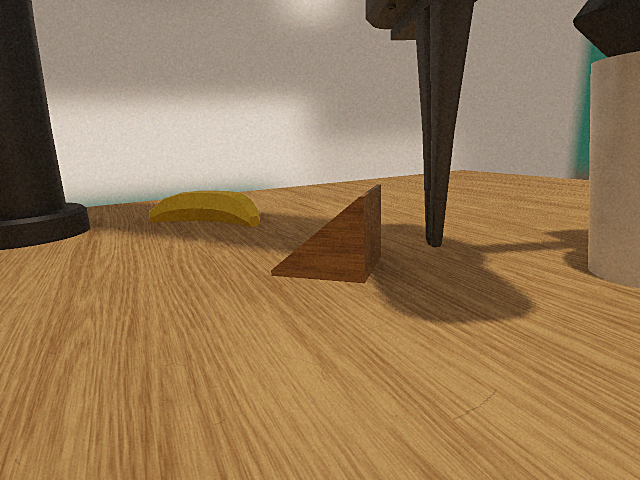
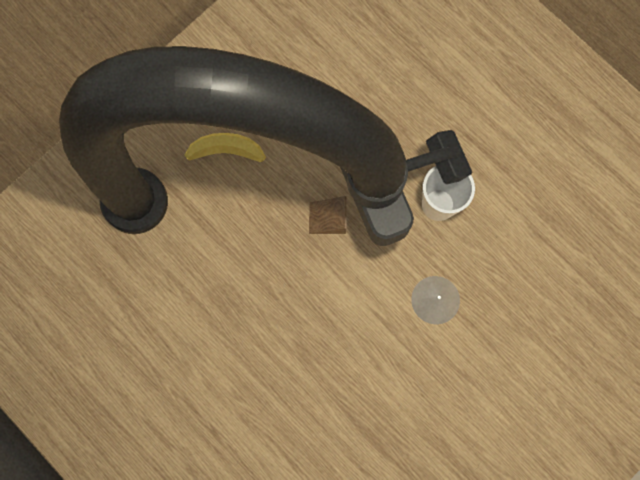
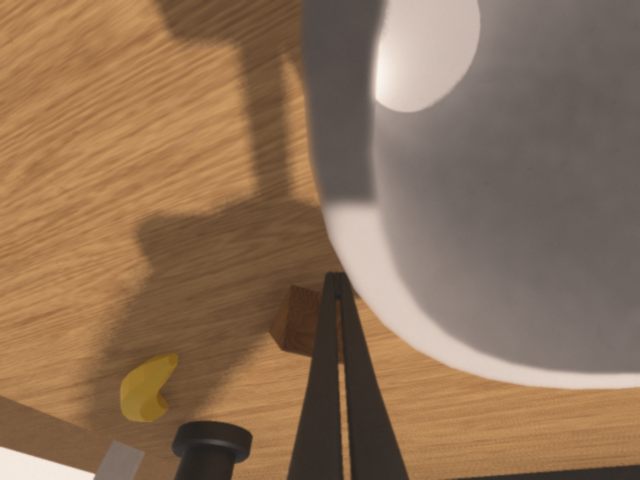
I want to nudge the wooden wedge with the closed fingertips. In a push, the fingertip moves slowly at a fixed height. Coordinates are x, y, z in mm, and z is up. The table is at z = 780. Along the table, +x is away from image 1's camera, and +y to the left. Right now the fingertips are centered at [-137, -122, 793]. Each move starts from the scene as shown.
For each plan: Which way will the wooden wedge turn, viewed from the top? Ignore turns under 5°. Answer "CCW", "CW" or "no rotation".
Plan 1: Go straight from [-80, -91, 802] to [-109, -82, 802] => no rotation
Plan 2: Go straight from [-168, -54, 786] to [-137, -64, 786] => CW
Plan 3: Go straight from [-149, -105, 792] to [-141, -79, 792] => CW
